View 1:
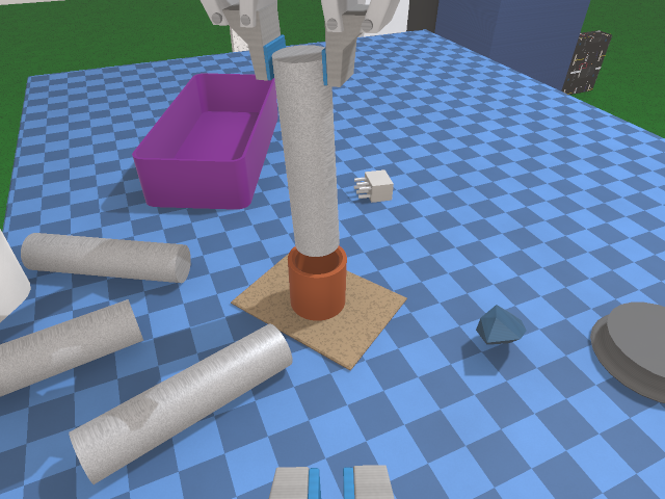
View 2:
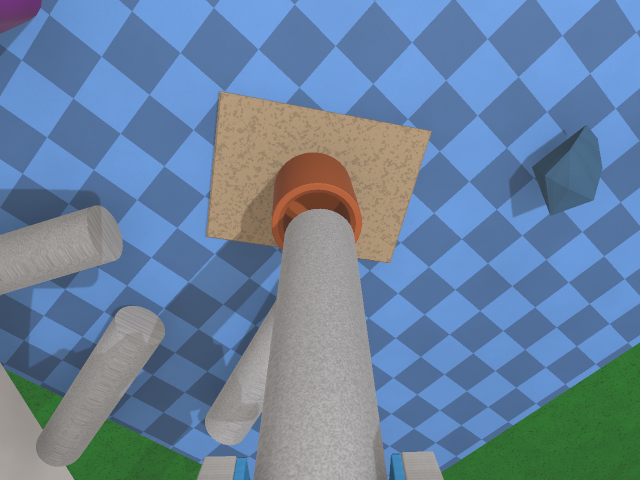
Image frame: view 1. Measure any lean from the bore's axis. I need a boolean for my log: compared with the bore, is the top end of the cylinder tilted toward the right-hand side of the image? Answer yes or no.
no
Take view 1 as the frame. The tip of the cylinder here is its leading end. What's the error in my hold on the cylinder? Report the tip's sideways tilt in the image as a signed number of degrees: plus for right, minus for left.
3°
